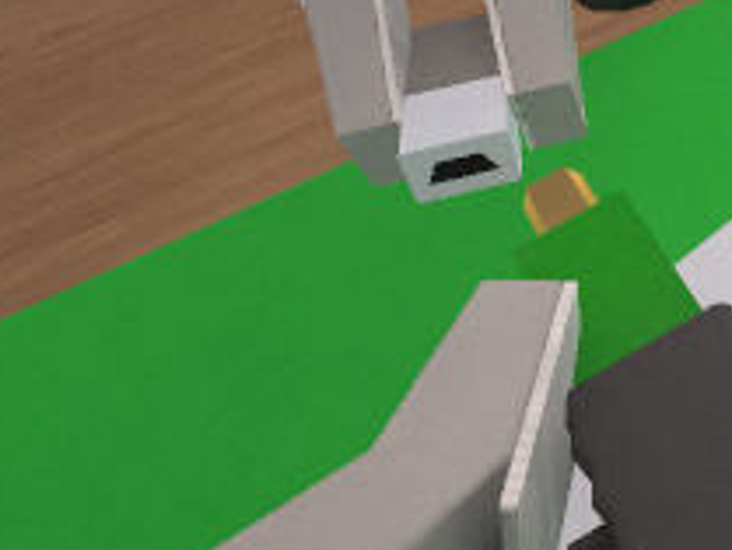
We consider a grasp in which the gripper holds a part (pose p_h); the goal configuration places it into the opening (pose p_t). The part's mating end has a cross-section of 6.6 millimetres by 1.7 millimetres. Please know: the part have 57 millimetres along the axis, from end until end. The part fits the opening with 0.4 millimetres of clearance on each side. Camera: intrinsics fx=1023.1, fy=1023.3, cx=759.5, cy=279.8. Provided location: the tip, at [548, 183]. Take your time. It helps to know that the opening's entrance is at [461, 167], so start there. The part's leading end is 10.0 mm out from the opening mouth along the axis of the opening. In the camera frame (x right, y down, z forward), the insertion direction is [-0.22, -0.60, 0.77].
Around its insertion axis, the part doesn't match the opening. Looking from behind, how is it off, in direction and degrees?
Counter-clockwise by 11.6°

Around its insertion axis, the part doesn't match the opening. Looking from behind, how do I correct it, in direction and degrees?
Clockwise by 11.6°

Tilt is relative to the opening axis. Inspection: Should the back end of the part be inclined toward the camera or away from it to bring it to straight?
The back end should be inclined 3.4° away from the camera.

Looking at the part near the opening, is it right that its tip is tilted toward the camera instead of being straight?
No

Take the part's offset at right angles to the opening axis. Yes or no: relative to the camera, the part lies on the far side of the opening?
No

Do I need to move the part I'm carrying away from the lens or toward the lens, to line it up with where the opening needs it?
I need to move it away from the lens.

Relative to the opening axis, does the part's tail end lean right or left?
right

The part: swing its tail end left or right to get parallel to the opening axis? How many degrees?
10.9 degrees left
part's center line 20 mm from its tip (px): [607, 288]
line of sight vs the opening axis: 30.5 degrees
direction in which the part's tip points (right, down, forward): [-0.41, -0.53, 0.75]
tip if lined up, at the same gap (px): [461, 218]
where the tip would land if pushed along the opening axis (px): [542, 134]
